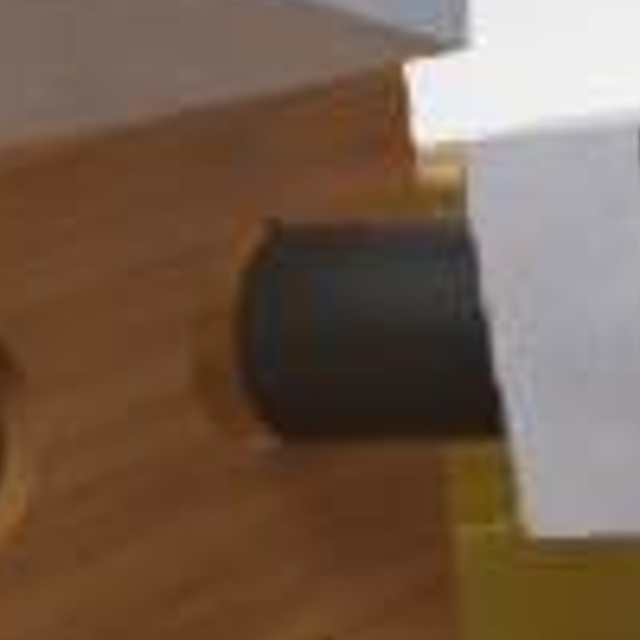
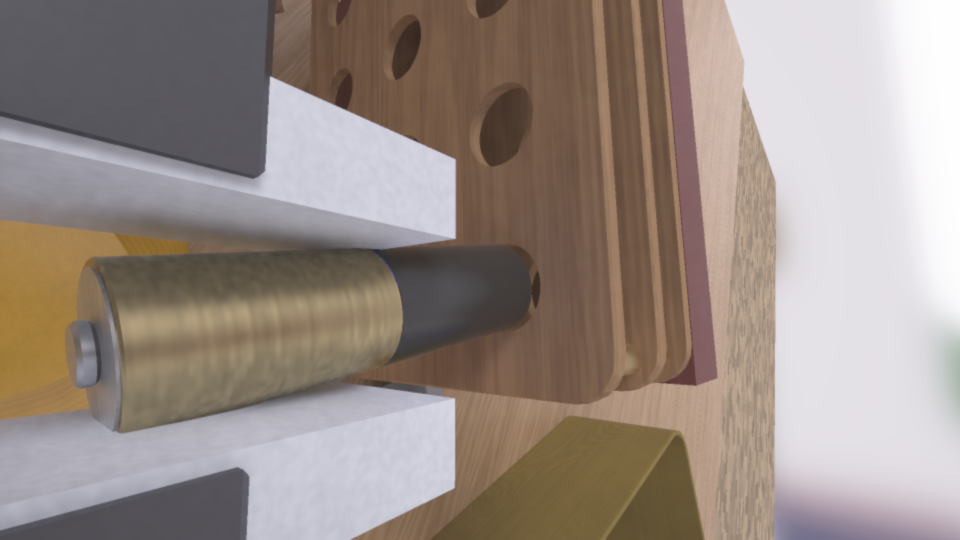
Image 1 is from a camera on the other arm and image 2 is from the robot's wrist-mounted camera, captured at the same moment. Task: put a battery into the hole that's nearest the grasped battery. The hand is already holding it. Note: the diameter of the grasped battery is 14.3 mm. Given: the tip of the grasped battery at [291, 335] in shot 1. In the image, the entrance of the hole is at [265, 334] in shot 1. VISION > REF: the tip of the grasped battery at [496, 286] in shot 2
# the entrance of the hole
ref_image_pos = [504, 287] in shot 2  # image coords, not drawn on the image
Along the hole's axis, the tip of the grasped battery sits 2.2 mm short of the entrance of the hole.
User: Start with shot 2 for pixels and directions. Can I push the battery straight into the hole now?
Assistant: Not yet. Swing the battery's tail end 8° toward the top of the picture and 5° further from the camera, pivoting on its tip. Then guide it straight in.
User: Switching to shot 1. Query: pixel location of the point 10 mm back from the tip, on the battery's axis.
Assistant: [426, 330]
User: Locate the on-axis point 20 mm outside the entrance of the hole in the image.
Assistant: [516, 356]
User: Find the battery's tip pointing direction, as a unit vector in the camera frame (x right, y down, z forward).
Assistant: [-0.90, 0.00, 0.44]
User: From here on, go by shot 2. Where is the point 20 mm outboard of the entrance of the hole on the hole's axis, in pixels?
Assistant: [408, 281]
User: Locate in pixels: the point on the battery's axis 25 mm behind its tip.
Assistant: [370, 307]
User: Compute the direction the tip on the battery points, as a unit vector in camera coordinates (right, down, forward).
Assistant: [0.63, -0.07, 0.77]
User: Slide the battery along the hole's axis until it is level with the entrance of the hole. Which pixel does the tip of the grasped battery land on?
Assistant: [504, 287]
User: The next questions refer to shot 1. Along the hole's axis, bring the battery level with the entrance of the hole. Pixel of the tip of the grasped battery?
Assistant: [264, 333]
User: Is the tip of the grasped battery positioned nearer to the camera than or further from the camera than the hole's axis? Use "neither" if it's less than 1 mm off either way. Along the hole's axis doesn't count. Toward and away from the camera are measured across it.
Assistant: neither
